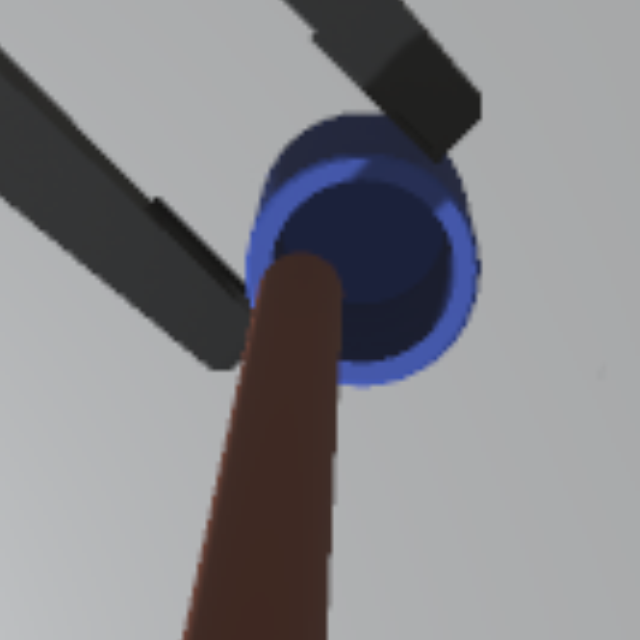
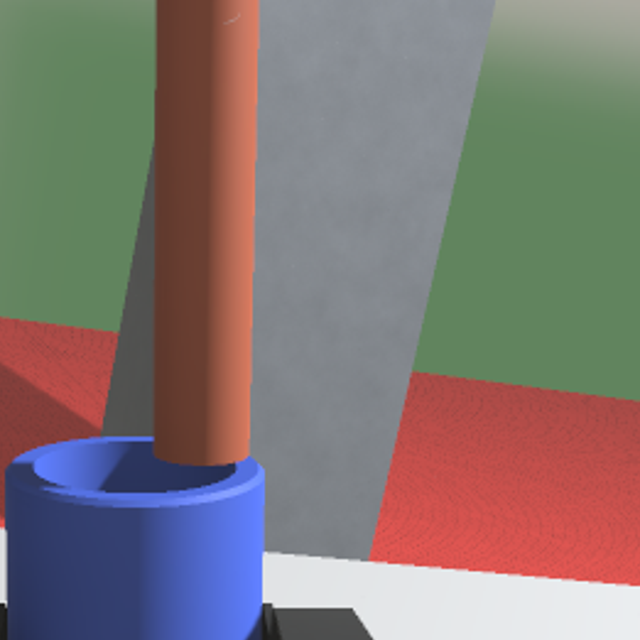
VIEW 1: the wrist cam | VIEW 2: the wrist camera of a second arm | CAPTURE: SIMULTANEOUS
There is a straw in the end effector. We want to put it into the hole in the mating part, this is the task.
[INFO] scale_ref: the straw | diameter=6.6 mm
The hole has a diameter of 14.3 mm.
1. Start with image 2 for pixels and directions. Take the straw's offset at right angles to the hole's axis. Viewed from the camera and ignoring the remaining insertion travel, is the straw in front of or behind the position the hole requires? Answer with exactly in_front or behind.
in_front
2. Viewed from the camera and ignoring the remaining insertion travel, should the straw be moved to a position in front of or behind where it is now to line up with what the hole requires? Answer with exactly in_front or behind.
behind
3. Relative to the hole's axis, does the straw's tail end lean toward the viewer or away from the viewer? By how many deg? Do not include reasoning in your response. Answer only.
0°
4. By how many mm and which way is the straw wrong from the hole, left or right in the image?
4.6 mm right
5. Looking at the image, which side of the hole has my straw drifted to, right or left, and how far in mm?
Right, 4.6 mm
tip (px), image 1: (300, 295)
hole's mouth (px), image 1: (362, 271)
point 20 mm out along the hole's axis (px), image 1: (362, 312)
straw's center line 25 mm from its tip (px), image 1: (293, 349)
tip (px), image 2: (200, 453)
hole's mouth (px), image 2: (134, 465)
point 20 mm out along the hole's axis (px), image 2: (135, 176)
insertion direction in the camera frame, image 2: [0.00, 0.97, 0.26]
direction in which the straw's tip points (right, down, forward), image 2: [0.00, 0.97, 0.26]
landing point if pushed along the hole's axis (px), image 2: (200, 474)
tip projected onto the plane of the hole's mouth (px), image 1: (300, 292)
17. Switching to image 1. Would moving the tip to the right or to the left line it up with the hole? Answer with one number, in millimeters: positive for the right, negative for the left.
4.8
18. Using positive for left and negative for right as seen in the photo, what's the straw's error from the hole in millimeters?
+4.8 mm
